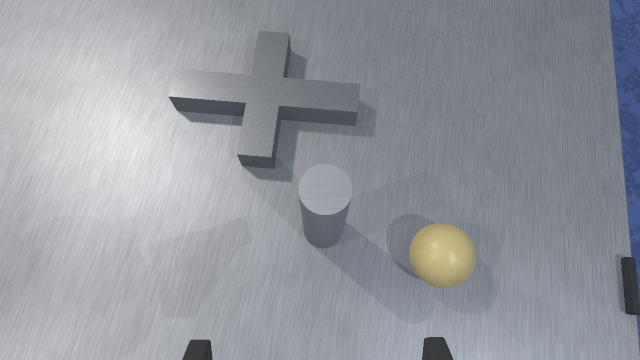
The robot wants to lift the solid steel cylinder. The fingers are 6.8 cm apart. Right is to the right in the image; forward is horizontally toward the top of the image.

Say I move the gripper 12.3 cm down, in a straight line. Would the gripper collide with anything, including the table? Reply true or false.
false
